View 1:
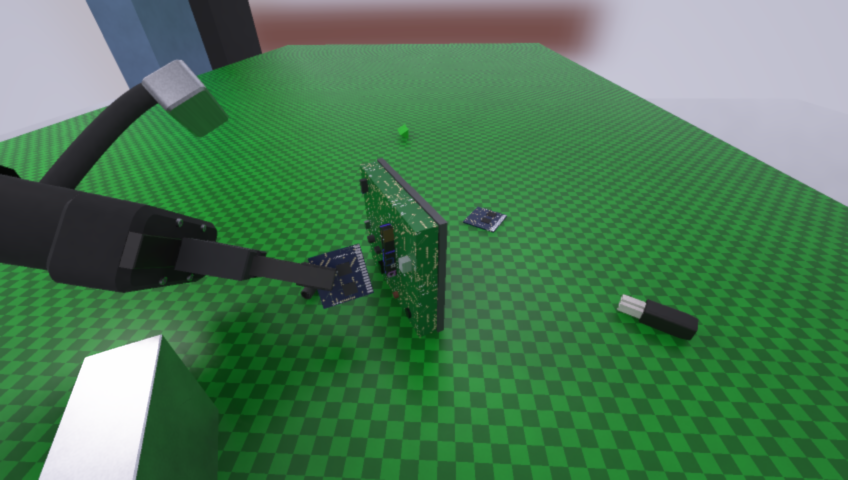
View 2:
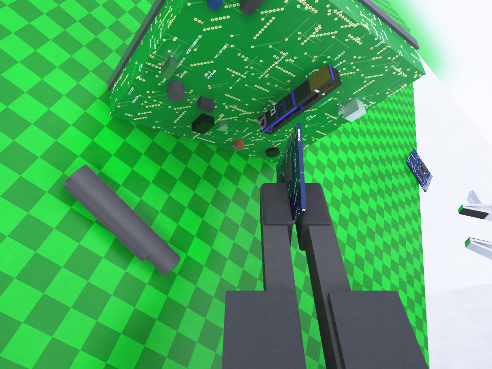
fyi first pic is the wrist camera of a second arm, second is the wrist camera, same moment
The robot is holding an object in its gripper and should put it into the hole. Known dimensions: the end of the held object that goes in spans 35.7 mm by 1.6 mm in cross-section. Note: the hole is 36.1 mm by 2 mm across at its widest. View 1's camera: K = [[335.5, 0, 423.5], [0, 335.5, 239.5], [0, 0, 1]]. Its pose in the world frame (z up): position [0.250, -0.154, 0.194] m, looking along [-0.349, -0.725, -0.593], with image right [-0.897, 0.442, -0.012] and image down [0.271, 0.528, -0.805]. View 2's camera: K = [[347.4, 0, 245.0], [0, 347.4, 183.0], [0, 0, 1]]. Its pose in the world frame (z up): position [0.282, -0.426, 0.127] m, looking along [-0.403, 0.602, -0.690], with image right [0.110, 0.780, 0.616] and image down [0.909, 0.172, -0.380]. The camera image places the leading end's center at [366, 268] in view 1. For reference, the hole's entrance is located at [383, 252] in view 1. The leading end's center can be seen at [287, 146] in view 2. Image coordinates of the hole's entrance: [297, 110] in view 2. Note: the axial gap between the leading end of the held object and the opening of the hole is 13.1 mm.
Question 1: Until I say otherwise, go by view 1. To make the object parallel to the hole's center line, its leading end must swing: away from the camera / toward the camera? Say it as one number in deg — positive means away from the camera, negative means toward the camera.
+7

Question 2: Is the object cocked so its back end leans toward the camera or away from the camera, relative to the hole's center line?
away

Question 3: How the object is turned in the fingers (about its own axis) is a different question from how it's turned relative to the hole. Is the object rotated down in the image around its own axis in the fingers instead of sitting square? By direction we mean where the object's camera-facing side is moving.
yes

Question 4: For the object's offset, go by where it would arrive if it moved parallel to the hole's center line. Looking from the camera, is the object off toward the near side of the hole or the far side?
Far side

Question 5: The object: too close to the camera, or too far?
Too far

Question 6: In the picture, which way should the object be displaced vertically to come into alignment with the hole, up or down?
Up

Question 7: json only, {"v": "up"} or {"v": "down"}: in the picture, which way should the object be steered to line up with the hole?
{"v": "up"}

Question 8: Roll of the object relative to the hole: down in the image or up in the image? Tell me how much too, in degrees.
up, 30°

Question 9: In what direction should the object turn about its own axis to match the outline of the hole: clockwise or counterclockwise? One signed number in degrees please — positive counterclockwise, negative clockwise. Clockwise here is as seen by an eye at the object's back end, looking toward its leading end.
-30
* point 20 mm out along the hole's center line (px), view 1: [355, 261]
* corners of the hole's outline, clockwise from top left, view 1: [380, 230], [382, 231], [386, 273], [385, 271]
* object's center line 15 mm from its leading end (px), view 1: [345, 274]
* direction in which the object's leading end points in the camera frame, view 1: [0.93, -0.28, 0.23]
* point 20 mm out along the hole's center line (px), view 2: [306, 151]
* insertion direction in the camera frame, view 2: [-0.11, -0.91, 0.40]
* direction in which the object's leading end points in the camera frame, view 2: [0.01, -0.92, 0.40]
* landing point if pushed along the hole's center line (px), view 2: [282, 120]
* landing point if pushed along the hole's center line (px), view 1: [384, 262]
